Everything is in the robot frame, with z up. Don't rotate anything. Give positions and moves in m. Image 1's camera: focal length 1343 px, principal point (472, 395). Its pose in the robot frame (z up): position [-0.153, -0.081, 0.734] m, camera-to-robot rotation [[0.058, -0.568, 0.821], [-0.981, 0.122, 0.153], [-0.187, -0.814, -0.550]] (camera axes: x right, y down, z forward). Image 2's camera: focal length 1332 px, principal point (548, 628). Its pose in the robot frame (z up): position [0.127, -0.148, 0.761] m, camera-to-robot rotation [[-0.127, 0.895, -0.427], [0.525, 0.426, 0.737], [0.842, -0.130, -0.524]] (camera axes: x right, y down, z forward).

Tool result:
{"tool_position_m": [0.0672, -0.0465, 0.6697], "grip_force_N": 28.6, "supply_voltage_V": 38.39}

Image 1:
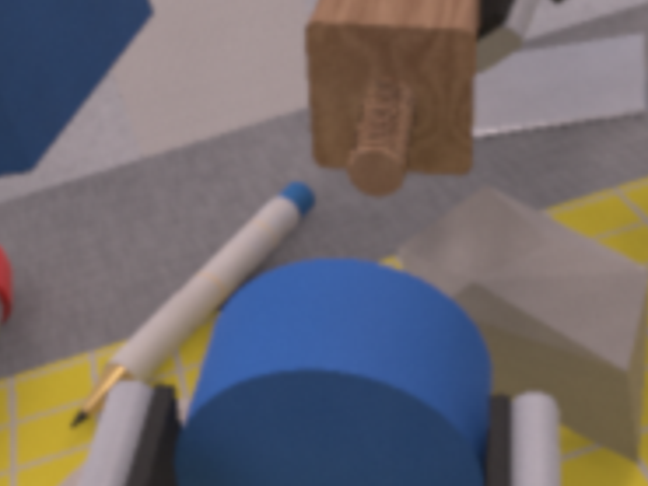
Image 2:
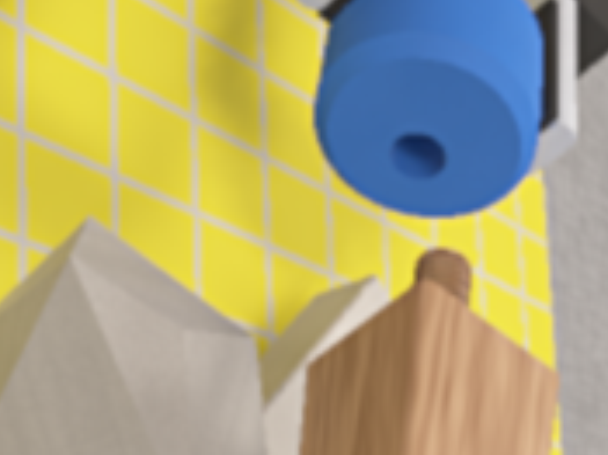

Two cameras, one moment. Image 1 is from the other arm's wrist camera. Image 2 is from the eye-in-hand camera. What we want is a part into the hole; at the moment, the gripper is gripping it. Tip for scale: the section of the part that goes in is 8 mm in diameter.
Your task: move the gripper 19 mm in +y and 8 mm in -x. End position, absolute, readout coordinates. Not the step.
[0.0592, -0.0275, 0.6697]
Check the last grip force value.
28.6 N
